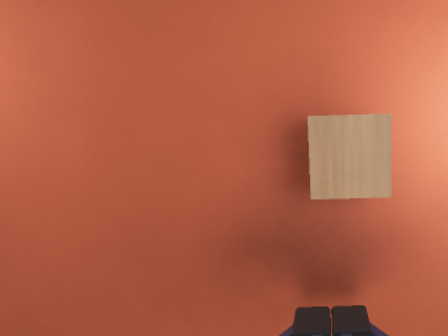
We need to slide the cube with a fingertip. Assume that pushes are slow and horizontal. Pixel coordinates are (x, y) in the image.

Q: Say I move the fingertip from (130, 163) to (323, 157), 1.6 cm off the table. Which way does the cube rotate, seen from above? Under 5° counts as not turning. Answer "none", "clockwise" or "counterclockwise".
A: none
